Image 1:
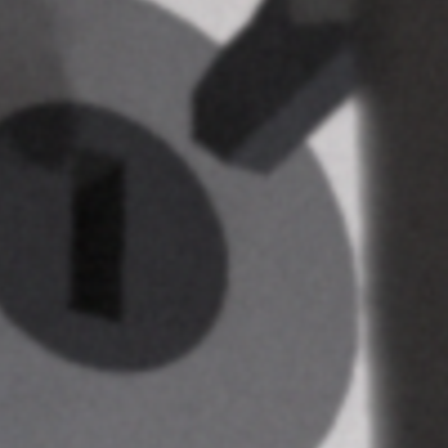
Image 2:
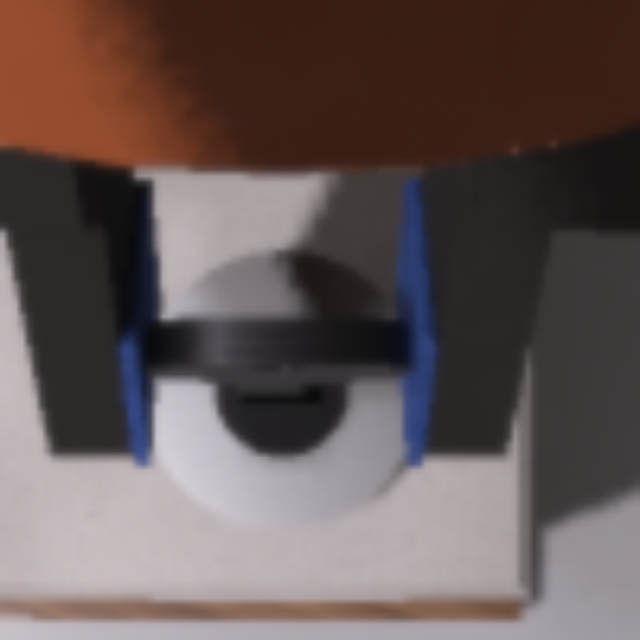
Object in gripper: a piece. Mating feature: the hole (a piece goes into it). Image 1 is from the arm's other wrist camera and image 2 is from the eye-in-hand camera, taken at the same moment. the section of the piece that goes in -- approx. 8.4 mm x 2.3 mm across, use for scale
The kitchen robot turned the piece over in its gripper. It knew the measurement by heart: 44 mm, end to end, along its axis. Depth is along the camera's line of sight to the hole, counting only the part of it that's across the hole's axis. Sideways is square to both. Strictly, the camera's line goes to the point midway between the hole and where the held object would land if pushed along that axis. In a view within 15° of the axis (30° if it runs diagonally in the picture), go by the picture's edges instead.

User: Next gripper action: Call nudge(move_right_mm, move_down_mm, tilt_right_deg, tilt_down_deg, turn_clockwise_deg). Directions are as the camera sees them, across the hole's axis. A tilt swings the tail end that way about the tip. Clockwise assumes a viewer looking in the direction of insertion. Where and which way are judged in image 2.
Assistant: nudge(0.0, 0.0, 1, 0, 0)
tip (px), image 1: (211, 122)
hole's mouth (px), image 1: (97, 233)
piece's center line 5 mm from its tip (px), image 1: (267, 67)
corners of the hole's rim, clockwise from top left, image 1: (73, 145), (125, 160), (122, 324), (67, 311)
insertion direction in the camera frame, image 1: [-0.58, 0.58, 0.58]
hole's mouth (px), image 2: (282, 389)
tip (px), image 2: (282, 383)
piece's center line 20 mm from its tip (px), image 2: (280, 367)
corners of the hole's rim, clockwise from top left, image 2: (239, 375), (324, 375), (324, 402), (239, 402)
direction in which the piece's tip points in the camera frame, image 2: [0.01, 0.11, 0.99]
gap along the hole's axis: 10.8 mm
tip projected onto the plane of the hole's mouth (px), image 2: (282, 389)
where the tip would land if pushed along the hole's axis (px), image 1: (98, 233)
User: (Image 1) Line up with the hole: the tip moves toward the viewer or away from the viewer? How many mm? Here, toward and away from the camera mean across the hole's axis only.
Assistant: 0.1 mm toward
